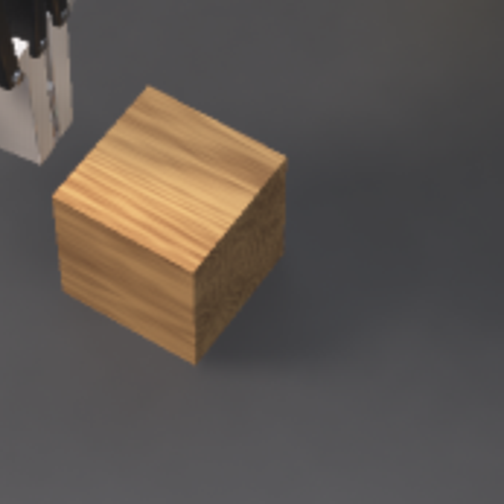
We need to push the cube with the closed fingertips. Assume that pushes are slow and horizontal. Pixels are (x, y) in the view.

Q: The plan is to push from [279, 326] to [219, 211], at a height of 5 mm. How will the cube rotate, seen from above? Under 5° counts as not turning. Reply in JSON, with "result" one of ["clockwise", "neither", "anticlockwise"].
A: {"result": "anticlockwise"}

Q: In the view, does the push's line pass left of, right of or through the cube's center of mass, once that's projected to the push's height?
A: Right of it

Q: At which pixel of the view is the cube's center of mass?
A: [172, 225]

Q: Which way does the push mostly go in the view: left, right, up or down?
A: up
